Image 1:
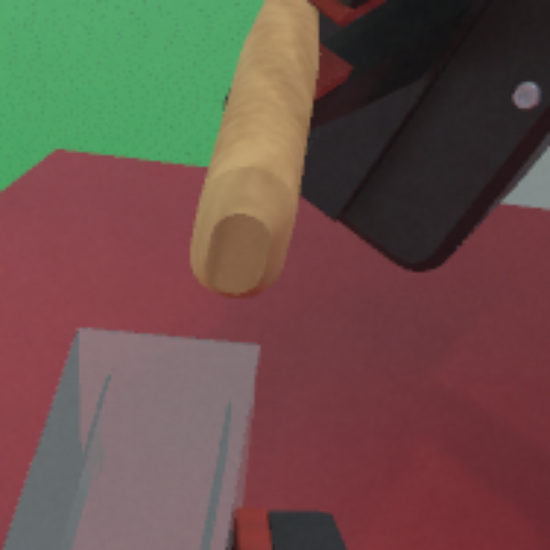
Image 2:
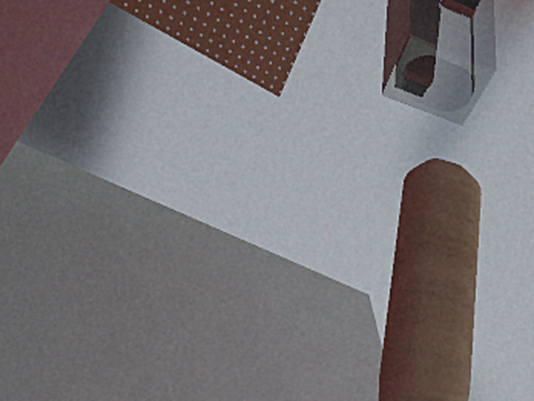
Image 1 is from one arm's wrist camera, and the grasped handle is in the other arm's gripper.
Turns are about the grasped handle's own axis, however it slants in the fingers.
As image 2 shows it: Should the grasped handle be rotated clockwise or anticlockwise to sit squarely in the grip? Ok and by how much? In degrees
Anticlockwise, 17°
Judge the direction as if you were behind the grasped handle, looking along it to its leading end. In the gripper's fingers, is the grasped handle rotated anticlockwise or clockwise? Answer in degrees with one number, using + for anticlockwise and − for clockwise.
-17
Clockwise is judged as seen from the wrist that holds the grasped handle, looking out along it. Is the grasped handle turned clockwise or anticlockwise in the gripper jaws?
Clockwise
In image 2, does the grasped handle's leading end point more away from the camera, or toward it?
Away
